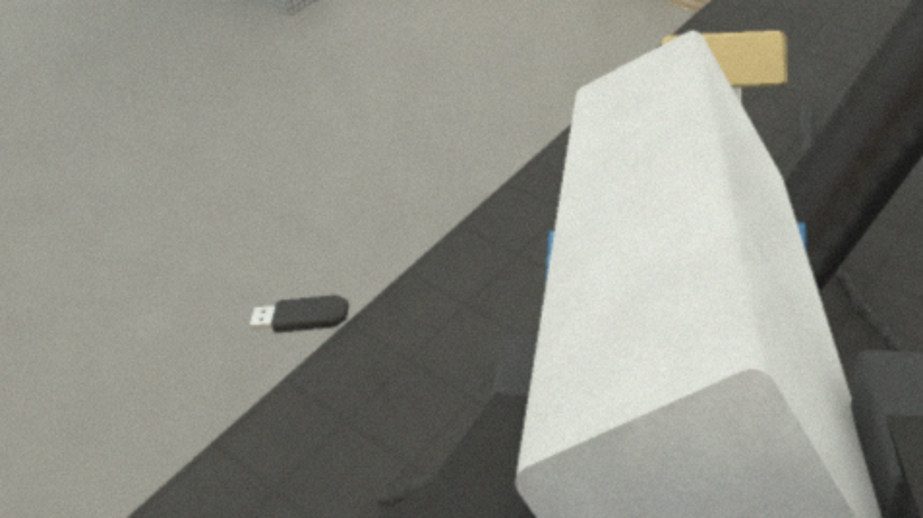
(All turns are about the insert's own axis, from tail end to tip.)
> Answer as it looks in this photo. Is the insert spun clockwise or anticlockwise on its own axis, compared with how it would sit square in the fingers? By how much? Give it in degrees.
31° anticlockwise

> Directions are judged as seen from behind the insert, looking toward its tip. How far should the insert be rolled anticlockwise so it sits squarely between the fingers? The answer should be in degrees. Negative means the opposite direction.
-31

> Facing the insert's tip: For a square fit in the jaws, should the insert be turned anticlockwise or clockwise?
anticlockwise
